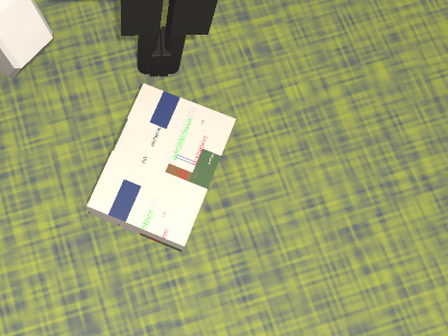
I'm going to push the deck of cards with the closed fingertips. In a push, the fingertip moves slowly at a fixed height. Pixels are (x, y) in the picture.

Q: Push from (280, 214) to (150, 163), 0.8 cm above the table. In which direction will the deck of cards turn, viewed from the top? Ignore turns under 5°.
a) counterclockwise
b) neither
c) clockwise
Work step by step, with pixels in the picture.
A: In the picture, it goes mostly left.
The center of mass is at (161, 166).
The push's line passes through the center of mass.
Pushing left, through the center of mass, slides it with almost no turn.
Answer: b
